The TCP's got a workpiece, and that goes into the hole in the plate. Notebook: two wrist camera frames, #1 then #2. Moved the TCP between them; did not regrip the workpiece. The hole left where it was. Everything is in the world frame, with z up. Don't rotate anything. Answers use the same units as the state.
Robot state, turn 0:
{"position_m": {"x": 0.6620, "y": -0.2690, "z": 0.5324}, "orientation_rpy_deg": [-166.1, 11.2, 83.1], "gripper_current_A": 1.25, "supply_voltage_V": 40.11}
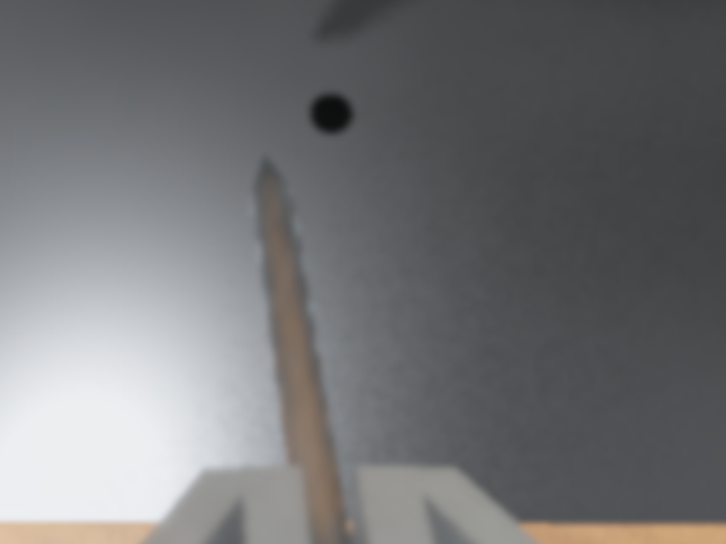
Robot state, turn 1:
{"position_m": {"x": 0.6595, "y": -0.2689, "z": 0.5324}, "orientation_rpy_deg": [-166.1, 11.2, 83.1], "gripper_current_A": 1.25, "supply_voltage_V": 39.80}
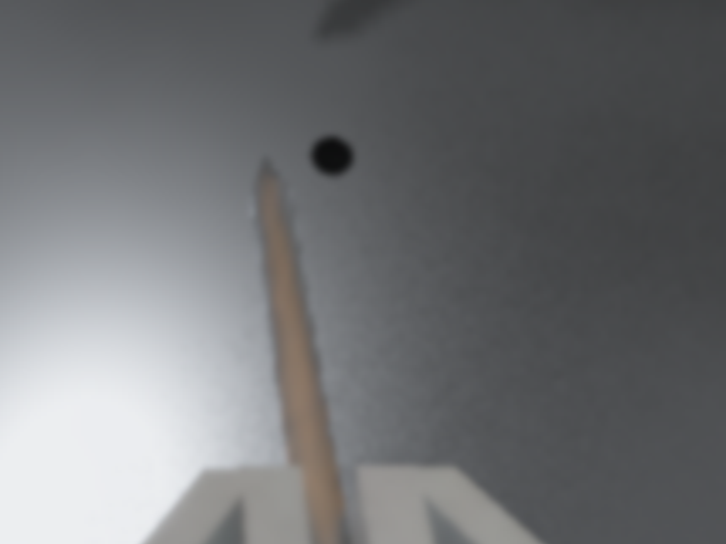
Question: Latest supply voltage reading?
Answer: 39.80 V

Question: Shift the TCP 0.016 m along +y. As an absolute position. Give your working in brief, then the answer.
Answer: Now at {"x": 0.6595, "y": -0.2689, "z": 0.5324}
Move by {"x": 0.0000, "y": 0.0160, "z": 0.0000}
x: 0.6595 + 0.0000 = 0.6595
y: -0.2689 + 0.0160 = -0.2529
z: 0.5324 + 0.0000 = 0.5324
Answer: {"x": 0.6595, "y": -0.2529, "z": 0.5324}
